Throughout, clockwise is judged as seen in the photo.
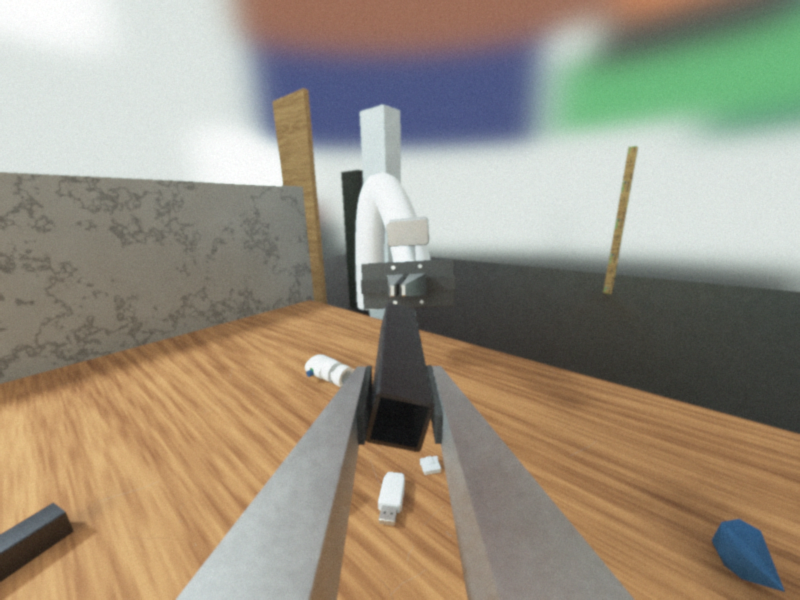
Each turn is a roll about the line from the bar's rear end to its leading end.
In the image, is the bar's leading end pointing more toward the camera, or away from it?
Away
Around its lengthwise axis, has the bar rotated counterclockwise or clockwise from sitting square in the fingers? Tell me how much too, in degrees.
Clockwise, 13.7°
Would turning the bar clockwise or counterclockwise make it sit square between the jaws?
Counterclockwise
